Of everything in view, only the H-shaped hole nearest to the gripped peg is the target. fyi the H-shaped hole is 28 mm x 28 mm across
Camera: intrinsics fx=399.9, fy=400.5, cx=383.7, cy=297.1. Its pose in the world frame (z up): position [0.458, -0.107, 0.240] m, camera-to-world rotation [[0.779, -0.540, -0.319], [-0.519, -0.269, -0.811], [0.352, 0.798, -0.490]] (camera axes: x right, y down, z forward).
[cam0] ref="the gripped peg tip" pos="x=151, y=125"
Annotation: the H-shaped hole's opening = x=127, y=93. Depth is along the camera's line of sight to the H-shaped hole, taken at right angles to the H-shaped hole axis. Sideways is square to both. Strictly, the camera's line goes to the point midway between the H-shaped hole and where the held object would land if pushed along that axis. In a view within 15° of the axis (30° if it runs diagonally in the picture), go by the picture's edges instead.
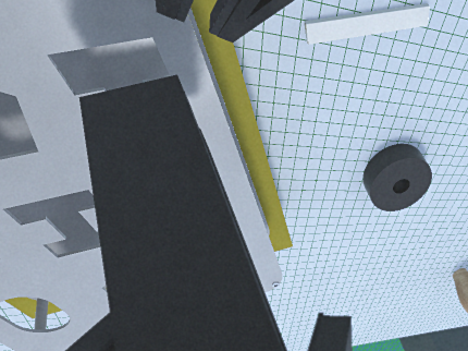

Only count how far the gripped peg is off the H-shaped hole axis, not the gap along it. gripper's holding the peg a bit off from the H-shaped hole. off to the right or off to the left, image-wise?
to the right

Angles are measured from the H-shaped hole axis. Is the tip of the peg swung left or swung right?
It's swung left.

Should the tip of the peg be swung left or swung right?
It should be swung right.

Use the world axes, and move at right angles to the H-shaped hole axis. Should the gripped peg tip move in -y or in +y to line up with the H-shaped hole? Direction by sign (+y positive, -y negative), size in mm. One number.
3

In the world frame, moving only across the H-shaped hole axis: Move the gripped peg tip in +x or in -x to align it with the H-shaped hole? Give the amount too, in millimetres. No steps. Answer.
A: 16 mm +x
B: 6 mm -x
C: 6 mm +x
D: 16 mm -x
B

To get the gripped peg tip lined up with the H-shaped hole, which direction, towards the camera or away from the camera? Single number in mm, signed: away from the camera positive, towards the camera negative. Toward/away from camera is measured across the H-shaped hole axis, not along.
3

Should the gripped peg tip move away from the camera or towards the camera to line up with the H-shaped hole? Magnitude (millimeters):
3 mm away

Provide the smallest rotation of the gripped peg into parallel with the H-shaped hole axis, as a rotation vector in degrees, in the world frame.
[-3, -4, 0]

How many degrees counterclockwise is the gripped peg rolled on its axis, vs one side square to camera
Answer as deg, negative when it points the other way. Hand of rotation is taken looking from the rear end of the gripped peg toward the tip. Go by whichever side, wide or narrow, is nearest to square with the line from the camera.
12

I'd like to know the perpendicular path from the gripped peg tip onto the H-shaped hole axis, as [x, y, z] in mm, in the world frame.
[-5.7, 2.9, 0.0]

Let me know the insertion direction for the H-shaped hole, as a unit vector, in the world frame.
[0.00, 0.00, -1.00]

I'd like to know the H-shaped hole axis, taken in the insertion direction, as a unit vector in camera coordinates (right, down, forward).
[-0.35, -0.80, 0.49]

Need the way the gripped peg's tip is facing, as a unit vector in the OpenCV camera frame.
[-0.44, -0.77, 0.47]

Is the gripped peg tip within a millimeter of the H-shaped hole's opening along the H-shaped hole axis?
no

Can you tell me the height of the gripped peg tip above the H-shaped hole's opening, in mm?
20

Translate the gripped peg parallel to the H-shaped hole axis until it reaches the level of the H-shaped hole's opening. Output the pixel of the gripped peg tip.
x=147, y=86
